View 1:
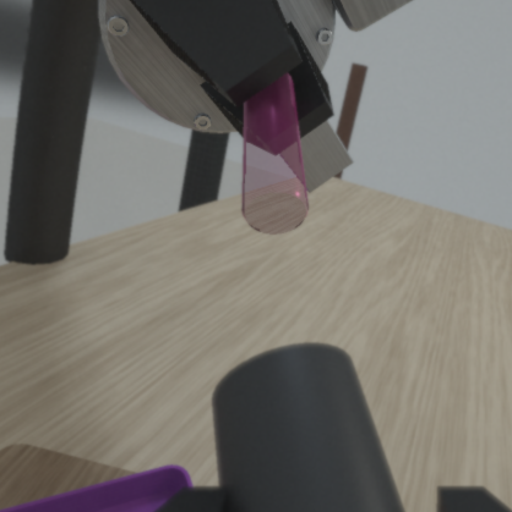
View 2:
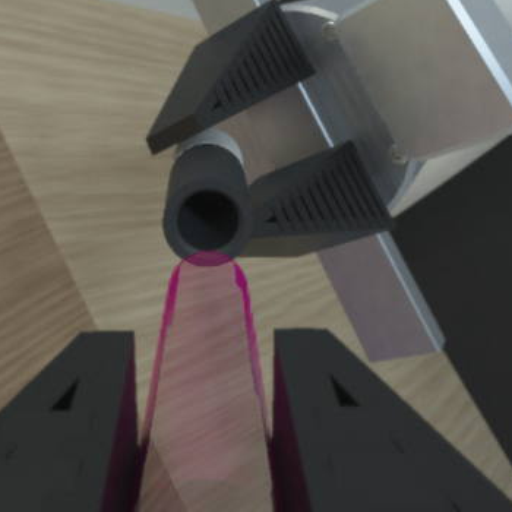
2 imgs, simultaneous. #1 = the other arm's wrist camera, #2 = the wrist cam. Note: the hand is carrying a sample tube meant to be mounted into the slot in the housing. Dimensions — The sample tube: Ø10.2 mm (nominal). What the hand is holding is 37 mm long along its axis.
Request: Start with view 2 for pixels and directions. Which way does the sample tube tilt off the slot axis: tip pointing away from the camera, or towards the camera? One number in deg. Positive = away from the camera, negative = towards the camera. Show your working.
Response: If it were straight, the sample tube would be seen about 32° from end-on
It's seen about 23° from end-on
Its tail end leans 32 - 23 = 9° towards the camera, so its tip points away from the camera
Answer: +9

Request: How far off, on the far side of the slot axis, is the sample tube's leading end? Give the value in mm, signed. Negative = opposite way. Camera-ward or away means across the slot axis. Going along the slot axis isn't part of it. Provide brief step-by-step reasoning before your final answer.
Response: View 2: tip at (208, 290), slot at (207, 223)
View 1: tip at (275, 214), slot at (285, 386)
Let g be the gap along the axis, d the offset away from view 2's camera, and s the offset to the right in view 2
s ≈ -0.1 mm
In view 2 it looks 7.8 mm out along the axis: 0.45 g + 0.89 d = 7.8
In view 1 it looks 23.8 mm out along the axis: 0.89 g - 0.19 d + 0.42 s = 23.8
Solving: g = 25.9 mm, d = -4.3 mm
Answer: -4.3

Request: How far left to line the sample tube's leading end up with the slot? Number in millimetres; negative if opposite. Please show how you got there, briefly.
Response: Tip at (208, 290), slot at (207, 223)
Gap along the axis ≈ 25.9 mm
Pushed straight in, it lands at (207, 198)
Its miss has a component of 0.3 px left
Scale that way ≈ 5.76 px/mm
Offset = 0.3 / 5.76 = 0.1 mm
Answer: -0.1

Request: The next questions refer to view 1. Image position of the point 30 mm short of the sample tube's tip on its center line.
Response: (270, 105)

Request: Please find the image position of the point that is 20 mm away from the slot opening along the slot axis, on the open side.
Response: (257, 256)

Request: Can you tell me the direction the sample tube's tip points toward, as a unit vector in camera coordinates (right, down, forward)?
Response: [0.13, 0.67, -0.73]

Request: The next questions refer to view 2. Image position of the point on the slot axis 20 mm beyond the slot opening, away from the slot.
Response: (208, 294)

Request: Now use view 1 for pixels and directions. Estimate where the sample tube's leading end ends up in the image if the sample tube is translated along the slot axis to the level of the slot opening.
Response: (319, 367)

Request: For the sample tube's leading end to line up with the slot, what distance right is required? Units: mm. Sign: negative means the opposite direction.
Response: -4.1
